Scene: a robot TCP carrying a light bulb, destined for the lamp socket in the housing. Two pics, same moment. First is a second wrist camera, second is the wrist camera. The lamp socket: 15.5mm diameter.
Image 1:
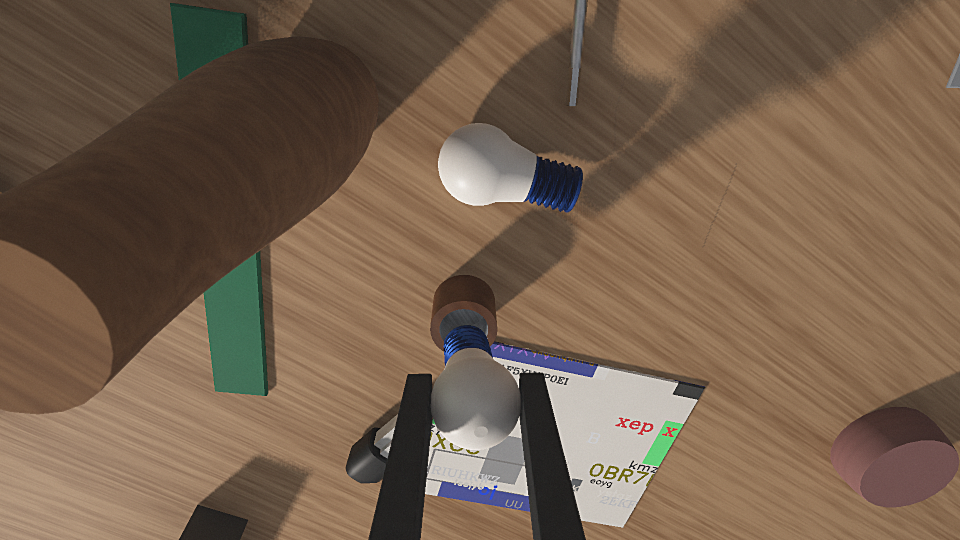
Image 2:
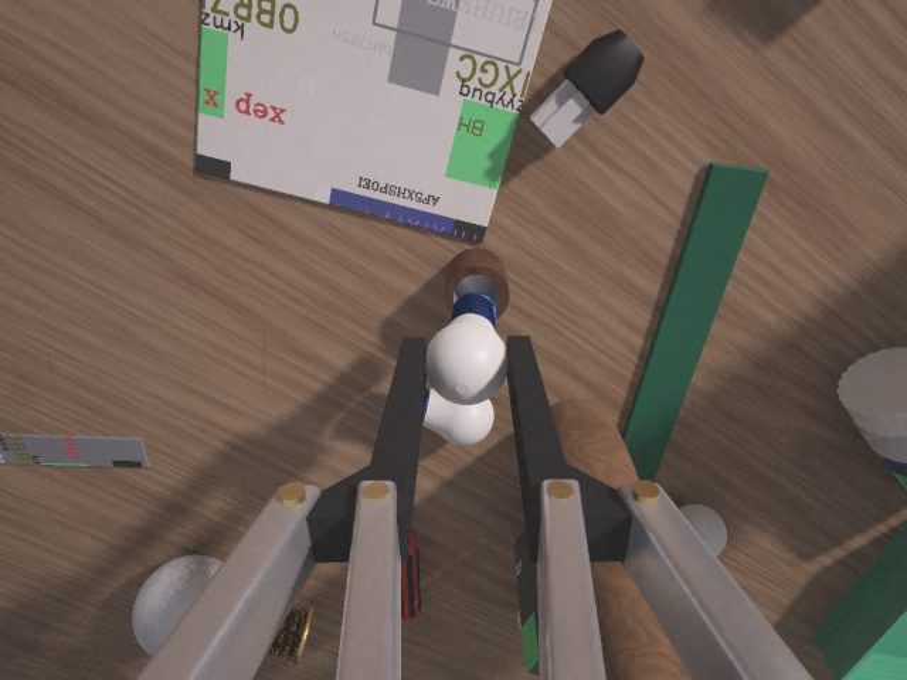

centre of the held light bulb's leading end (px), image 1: (465, 344)
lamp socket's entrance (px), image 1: (463, 330)
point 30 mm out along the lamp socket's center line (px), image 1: (463, 392)
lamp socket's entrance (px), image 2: (476, 296)
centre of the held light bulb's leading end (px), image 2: (475, 310)
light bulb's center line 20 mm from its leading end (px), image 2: (469, 345)
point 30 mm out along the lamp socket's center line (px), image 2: (478, 340)
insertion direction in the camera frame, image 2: [0.02, -0.47, 0.88]
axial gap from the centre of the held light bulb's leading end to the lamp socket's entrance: 8.8 mm
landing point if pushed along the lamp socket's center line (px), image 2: (474, 299)
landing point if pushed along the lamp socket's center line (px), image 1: (465, 327)
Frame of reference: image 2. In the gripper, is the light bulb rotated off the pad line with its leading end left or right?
right
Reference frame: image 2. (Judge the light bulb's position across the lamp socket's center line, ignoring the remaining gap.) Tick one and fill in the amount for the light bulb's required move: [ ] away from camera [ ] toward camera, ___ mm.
Toward camera, 0.8 mm
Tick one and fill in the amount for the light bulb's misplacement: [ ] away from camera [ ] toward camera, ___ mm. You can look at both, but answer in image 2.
Away from camera, 0.8 mm
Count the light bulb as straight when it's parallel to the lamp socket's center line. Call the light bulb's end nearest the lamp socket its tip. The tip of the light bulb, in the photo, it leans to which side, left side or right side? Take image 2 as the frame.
right
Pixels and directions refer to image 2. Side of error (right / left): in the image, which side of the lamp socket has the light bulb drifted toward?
Left
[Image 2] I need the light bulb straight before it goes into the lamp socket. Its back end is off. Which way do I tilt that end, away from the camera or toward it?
Toward the camera.
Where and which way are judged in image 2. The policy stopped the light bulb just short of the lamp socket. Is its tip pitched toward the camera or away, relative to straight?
Its tip is pitched toward the camera.
